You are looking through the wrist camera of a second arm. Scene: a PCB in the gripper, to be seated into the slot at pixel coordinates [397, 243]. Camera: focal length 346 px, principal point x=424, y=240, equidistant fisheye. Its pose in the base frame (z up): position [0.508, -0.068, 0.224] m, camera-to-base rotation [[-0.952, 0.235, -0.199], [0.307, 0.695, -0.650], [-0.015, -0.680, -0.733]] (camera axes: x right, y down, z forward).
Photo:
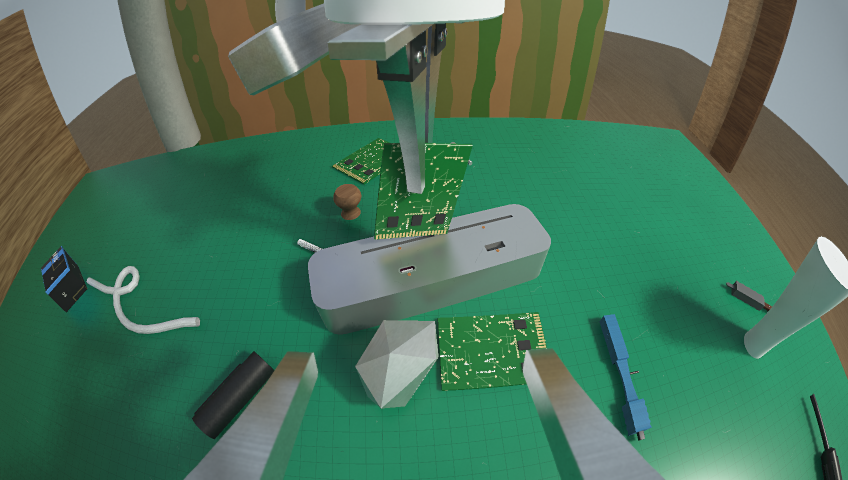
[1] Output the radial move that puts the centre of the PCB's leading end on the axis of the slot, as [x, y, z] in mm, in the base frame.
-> [8.7, -0.3, 0.0]

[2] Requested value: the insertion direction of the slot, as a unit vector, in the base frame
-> [0.00, 0.00, -1.00]

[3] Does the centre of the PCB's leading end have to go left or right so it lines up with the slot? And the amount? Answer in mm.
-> left, 8.6 mm

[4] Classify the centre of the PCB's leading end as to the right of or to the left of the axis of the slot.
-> right

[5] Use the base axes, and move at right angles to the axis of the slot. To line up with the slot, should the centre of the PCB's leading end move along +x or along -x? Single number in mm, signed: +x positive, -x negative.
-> 8.7

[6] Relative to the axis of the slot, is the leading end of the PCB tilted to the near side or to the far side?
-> near side

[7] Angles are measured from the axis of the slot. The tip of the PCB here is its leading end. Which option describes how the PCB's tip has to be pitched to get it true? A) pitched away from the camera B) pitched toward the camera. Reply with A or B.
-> A

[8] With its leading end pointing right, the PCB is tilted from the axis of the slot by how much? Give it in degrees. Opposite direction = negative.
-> -11

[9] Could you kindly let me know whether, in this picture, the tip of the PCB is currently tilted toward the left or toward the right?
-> The tip is tilted toward the left.

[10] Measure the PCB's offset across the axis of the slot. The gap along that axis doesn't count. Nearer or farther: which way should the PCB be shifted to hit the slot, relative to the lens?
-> Nearer

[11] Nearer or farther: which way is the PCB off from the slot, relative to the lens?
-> Farther

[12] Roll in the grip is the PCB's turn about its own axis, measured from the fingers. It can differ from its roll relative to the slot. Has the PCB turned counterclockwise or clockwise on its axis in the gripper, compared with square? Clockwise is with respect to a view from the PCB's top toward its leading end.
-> counterclockwise

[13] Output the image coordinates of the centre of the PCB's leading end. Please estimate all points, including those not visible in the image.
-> x=411, y=235

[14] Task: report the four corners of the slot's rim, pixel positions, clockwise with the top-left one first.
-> x=360, y=251, x=433, y=233, x=434, y=236, x=361, y=254

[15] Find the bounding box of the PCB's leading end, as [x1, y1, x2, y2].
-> [374, 232, 446, 239]

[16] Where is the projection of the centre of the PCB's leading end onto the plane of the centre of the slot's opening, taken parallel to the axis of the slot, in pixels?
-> x=411, y=240
